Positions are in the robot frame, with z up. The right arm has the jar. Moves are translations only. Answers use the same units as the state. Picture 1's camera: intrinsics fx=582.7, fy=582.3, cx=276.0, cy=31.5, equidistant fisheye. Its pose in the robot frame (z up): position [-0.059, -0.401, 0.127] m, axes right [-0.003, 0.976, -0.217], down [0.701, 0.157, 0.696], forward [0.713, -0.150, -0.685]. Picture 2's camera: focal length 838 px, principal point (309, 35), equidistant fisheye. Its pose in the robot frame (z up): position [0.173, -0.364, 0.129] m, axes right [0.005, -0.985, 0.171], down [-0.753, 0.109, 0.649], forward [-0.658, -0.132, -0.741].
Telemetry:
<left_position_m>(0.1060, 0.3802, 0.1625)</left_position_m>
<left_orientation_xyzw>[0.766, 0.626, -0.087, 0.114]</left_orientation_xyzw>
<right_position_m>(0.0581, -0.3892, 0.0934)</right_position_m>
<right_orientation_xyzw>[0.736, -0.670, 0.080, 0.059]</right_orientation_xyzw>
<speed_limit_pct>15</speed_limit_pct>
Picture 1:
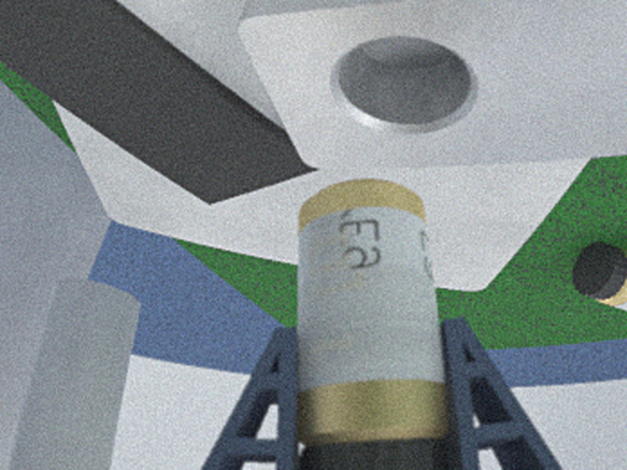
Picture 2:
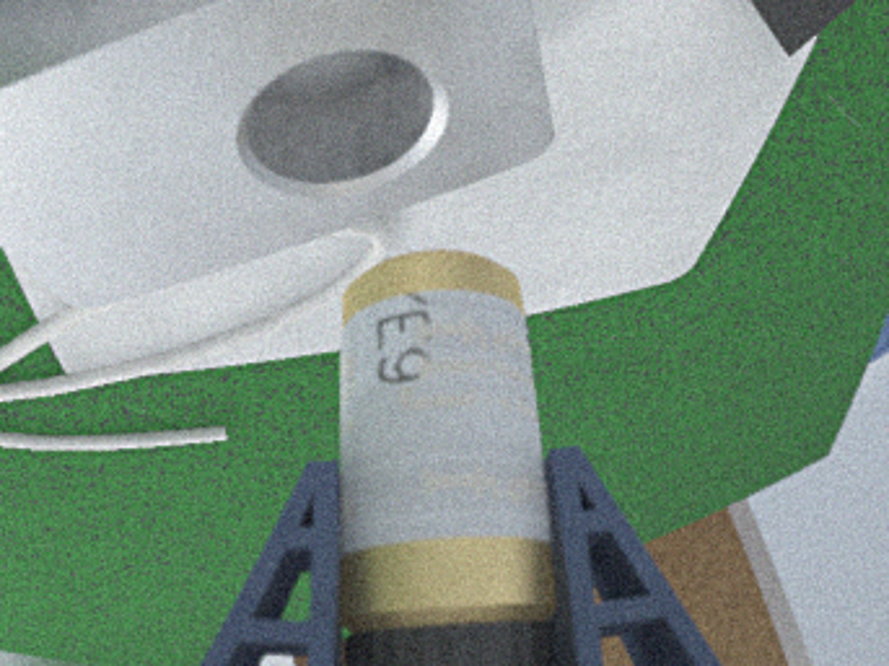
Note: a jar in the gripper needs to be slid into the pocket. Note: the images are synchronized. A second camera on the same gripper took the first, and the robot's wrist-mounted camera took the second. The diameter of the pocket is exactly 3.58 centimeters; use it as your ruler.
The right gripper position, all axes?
(0.0581, -0.3892, 0.0934)
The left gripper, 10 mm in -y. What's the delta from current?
(0.0000, -0.0100, 0.0000)
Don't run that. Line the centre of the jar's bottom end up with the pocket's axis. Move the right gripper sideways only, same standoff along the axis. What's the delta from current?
(-0.0001, 0.0068, 0.0000)
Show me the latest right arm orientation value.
[0.736, -0.670, 0.080, 0.059]
